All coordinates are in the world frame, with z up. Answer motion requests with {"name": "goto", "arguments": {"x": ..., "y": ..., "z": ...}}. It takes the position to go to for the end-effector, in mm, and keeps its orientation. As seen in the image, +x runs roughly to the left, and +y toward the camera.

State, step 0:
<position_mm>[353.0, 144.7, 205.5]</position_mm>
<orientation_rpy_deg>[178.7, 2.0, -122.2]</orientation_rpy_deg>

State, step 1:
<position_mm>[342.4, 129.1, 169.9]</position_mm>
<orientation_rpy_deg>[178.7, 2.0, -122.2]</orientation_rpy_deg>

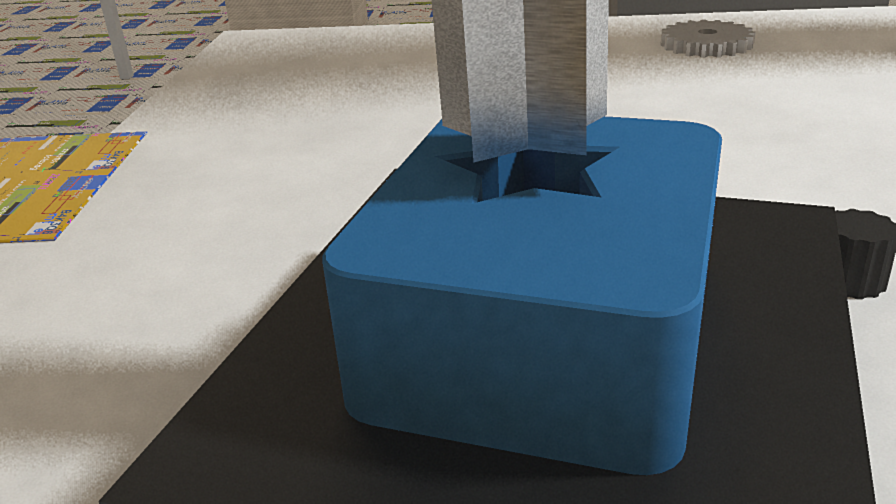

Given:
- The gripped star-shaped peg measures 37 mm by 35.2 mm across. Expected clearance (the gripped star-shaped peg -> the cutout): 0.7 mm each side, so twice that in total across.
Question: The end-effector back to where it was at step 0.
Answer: {"name": "goto", "arguments": {"x": 353.0, "y": 144.7, "z": 205.5}}
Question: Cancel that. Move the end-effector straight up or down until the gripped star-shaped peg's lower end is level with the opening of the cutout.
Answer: {"name": "goto", "arguments": {"x": 342.4, "y": 129.1, "z": 161.2}}
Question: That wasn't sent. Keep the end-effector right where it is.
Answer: {"name": "goto", "arguments": {"x": 342.4, "y": 129.1, "z": 169.9}}
